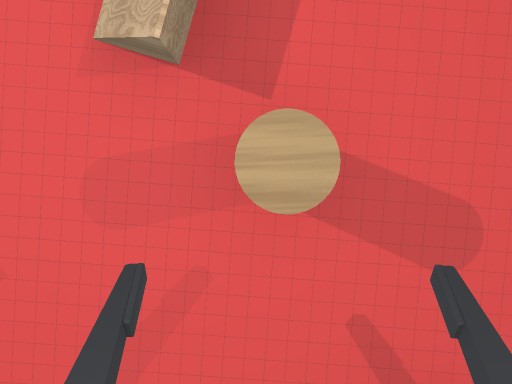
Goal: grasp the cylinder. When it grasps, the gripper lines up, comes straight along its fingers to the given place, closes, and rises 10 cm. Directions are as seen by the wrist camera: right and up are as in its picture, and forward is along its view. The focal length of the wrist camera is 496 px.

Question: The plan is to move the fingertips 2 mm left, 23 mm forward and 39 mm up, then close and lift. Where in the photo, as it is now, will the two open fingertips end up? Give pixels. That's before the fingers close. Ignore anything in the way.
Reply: (156, 140) and (402, 141)

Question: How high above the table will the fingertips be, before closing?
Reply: 59 mm

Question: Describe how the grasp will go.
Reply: It's held firmly, and lifts cleanly.

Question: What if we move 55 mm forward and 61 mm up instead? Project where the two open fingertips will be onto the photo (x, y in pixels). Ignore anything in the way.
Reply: (176, 94) and (382, 95)

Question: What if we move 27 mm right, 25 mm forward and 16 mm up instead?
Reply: (242, 211) and (484, 212)
